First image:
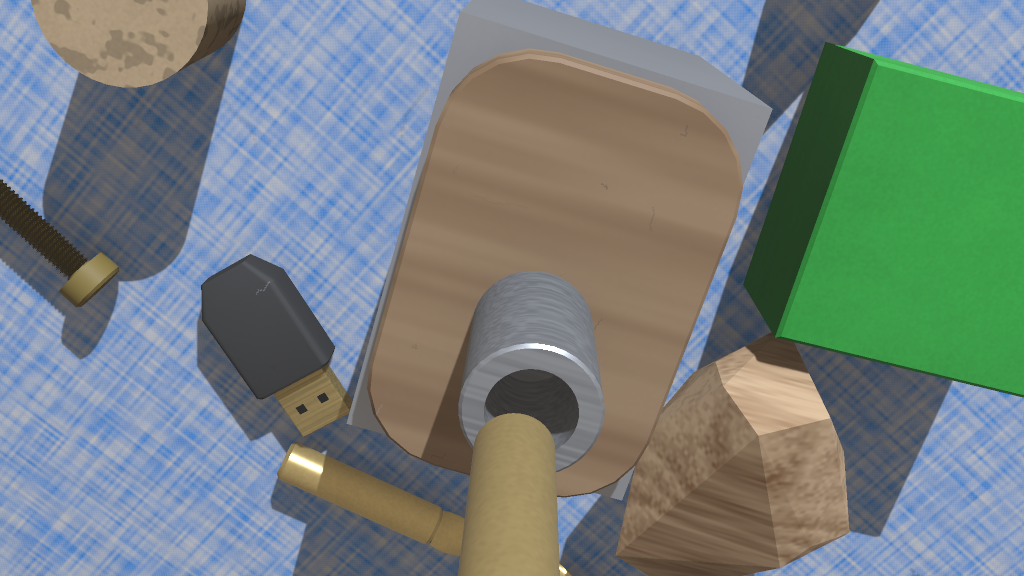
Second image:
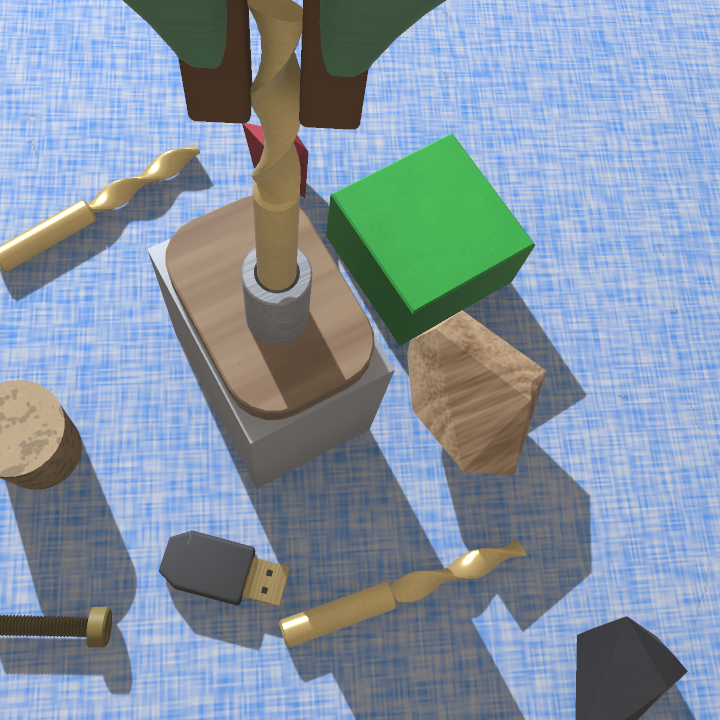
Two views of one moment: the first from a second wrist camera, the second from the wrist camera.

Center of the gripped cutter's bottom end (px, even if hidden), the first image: [514, 446]
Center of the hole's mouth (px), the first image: [531, 412]
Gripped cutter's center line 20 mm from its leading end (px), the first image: [509, 553]
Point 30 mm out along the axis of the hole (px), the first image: [529, 574]
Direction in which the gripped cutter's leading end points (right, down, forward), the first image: [0.02, -0.32, 0.95]
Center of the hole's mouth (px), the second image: [276, 272]
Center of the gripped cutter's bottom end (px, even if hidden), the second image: [276, 273]
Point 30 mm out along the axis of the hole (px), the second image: [276, 205]
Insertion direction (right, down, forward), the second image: [-0.10, 0.33, 0.94]
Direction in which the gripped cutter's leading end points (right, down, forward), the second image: [-0.10, 0.33, 0.94]
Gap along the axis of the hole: 4.4 mm
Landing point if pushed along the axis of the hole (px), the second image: [276, 282]
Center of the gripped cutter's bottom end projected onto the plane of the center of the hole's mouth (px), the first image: [515, 427]
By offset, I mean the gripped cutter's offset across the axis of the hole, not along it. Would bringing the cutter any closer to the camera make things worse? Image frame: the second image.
Yes
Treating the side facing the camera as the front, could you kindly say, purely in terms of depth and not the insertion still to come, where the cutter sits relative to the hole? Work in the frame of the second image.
In front of it
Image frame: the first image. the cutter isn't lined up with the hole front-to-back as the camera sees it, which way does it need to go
forward, toward the camera
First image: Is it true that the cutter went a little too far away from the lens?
Yes
